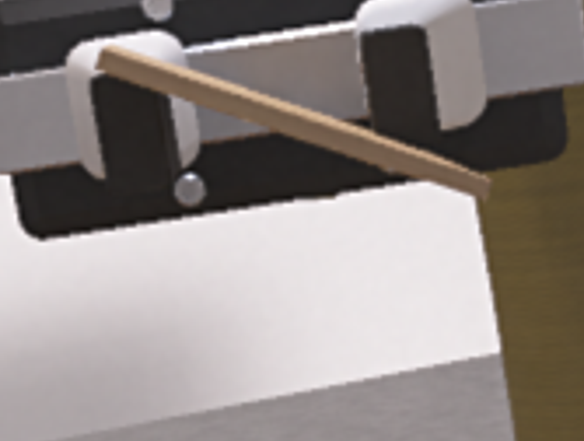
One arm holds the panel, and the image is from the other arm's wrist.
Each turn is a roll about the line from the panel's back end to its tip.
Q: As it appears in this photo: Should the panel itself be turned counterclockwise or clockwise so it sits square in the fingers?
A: Counterclockwise
